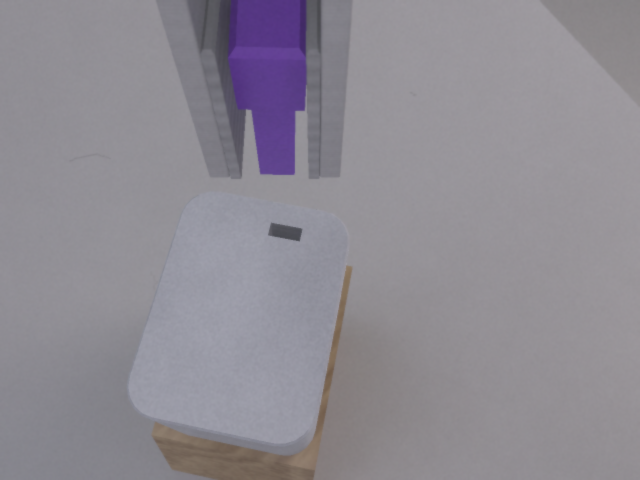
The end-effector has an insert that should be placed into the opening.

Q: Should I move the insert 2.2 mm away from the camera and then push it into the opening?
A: Not yet. That move goes the wrong way. Tilt the insert's tail end 7 degrees away from the camera, pivoting on its tip. Turn it 11 degrees clockwise, as seen from its tail end. Shift the insert 2.2 mm towards the camera. Then guide it straight in.
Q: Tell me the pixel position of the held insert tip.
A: (277, 169)
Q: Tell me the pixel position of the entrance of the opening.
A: (285, 231)
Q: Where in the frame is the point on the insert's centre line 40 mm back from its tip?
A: (270, 57)
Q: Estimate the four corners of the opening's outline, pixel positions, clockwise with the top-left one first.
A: (270, 222), (302, 228), (299, 241), (267, 235)
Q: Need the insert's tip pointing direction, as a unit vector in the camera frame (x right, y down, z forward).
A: [-0.04, 0.29, 0.96]
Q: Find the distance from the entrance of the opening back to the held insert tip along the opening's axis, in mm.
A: 27.4 mm
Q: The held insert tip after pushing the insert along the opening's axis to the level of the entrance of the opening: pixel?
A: (282, 224)
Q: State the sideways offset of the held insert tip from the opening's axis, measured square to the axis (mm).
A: 2.2 mm
